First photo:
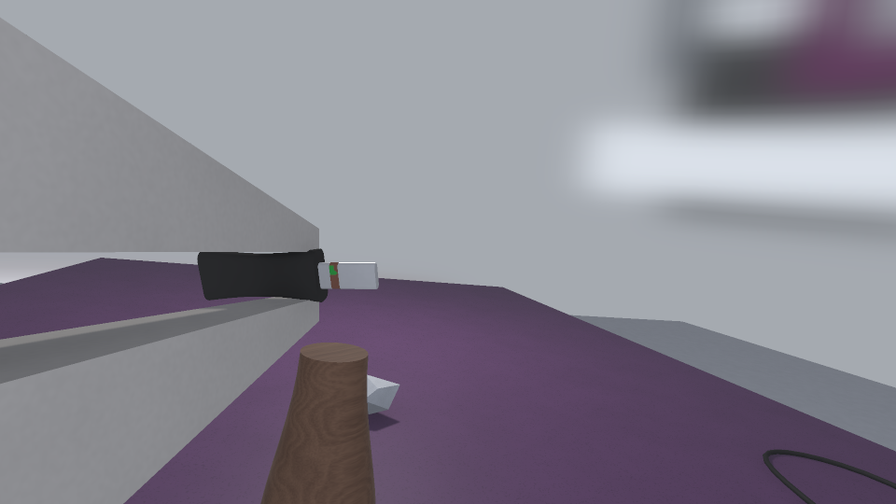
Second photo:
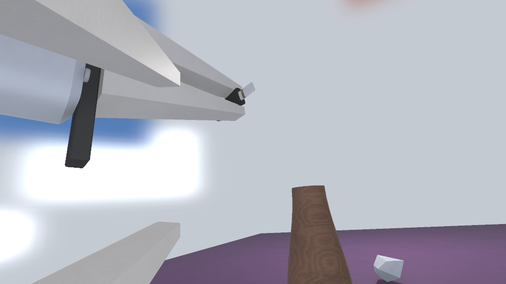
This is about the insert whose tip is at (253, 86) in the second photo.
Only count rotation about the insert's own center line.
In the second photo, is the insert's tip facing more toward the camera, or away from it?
toward

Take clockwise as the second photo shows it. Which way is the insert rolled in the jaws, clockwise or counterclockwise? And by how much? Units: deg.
counterclockwise, 16°

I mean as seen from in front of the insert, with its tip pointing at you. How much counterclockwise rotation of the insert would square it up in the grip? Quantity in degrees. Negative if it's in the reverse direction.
-16

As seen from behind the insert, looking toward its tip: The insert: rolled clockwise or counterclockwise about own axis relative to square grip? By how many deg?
clockwise, 16°

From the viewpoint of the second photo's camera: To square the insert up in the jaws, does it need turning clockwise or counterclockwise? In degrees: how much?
clockwise, 16°
